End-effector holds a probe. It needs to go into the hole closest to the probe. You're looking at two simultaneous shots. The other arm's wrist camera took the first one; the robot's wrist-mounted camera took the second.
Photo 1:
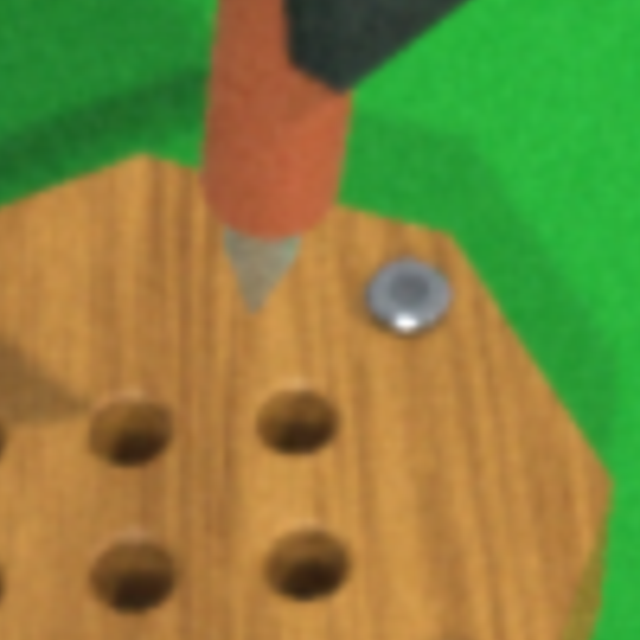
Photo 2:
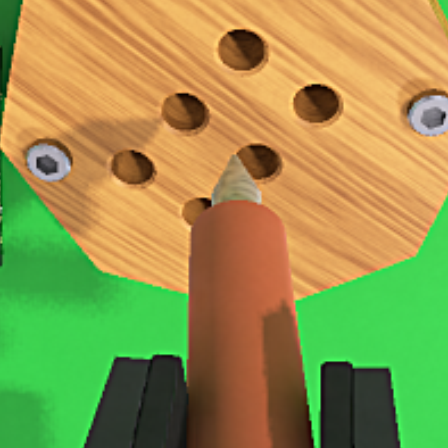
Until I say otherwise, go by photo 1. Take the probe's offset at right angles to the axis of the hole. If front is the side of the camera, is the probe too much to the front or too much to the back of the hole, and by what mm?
Too much to the front, 3.0 mm.
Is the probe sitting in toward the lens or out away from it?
in
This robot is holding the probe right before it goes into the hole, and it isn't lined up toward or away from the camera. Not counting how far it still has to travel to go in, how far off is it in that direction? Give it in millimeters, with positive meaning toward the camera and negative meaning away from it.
+3.0 mm
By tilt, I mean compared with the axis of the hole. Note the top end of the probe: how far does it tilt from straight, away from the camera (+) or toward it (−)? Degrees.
-2°
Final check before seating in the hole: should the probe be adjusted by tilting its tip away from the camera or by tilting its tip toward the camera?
It should be adjusted by tilting its tip 2° toward the camera.
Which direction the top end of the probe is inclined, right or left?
It is inclined to the right.
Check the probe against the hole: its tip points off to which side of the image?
Left
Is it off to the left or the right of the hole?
left
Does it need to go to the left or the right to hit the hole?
right
